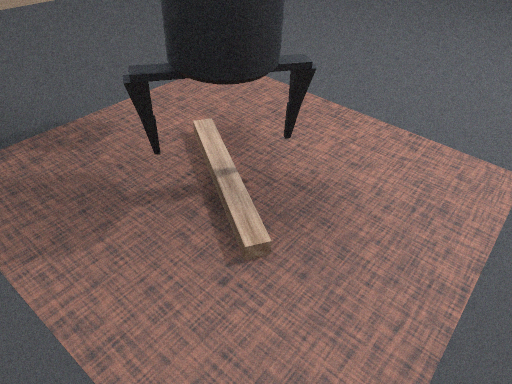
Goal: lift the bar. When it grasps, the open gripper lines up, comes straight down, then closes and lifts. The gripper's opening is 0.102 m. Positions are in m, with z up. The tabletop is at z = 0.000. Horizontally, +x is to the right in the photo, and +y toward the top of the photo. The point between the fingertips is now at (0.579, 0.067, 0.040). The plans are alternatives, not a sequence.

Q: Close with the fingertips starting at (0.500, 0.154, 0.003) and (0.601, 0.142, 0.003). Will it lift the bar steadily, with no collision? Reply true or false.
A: false

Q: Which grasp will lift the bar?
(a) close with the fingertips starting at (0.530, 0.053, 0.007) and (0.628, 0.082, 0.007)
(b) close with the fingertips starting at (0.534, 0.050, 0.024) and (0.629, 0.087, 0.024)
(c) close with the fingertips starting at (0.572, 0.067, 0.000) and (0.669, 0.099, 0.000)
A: (a)

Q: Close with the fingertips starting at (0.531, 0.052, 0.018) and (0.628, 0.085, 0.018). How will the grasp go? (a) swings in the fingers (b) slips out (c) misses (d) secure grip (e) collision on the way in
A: c

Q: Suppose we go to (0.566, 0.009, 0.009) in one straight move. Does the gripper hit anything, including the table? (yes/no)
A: no
